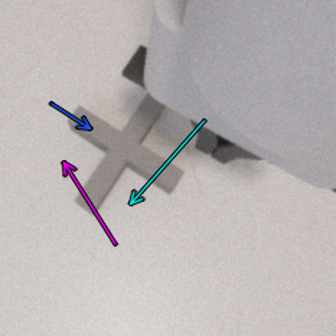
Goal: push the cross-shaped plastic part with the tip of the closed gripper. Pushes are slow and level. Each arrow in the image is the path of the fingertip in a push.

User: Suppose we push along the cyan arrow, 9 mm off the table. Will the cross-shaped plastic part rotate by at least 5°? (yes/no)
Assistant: yes
